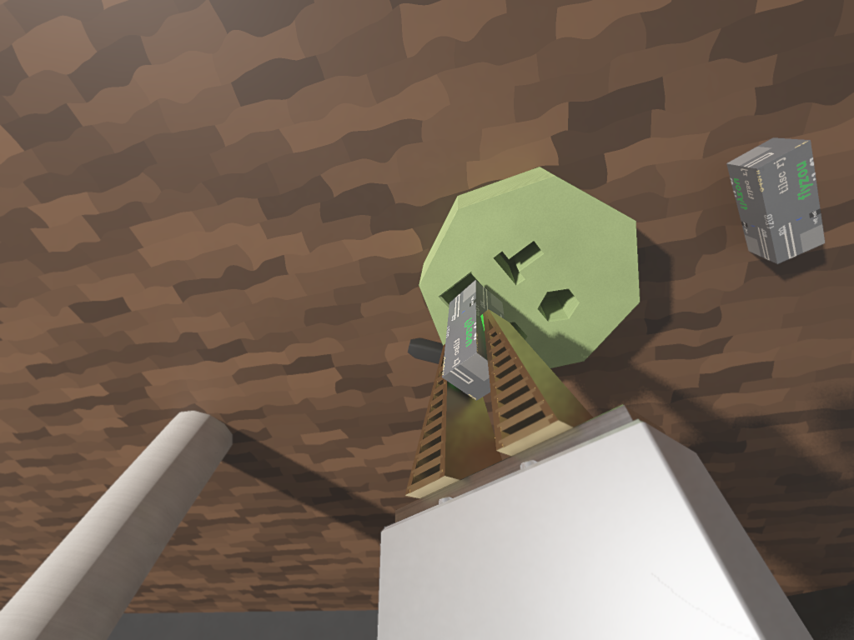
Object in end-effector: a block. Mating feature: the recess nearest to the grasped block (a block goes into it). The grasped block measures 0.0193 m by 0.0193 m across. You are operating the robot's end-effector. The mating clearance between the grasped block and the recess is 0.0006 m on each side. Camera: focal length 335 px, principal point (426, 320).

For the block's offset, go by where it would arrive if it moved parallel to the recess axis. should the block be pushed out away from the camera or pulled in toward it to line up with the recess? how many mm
pulled in toward the camera, 1.0 mm
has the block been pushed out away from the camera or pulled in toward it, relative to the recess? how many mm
pushed out away from the camera, 1.0 mm
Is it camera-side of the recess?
No.
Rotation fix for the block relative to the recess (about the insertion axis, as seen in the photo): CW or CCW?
CW
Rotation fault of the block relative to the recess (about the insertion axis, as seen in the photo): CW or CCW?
CCW
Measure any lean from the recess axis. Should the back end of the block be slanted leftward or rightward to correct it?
It should be slanted rightward.
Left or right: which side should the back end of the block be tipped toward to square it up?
Right
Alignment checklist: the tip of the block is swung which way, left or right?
right
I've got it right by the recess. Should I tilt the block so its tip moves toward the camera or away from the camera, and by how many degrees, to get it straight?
Tip away from the camera, 6°
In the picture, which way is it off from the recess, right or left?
right
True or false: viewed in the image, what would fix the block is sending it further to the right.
False
